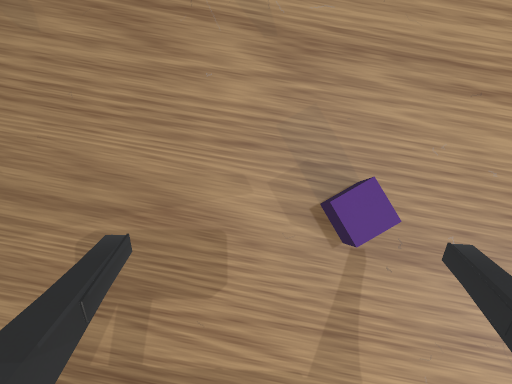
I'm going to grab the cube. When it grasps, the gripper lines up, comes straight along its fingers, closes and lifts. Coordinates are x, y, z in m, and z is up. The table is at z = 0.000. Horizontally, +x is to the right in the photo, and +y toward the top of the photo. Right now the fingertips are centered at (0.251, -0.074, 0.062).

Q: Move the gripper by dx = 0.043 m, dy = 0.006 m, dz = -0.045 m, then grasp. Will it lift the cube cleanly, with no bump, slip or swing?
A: Yes.

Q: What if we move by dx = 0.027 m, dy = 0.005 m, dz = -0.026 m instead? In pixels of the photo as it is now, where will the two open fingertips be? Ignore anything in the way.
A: (219, 226) and (472, 233)
